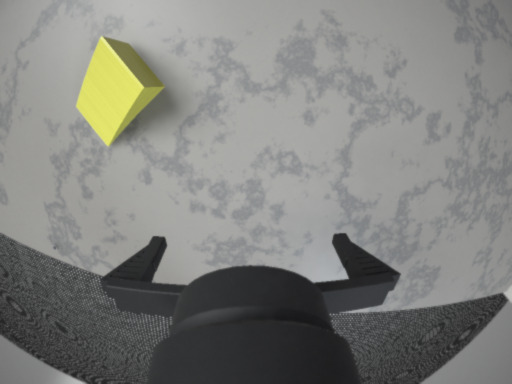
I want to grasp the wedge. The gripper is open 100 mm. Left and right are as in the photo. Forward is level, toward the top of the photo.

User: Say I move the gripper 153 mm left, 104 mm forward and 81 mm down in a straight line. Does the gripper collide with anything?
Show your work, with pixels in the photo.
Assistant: Path of the gripper's tip: (249, 241) to (81, 85)
Height above the table: 100 mm to 19 mm
After 166 mm, a finger hits the wedge at (142, 88).
Answer: Yes
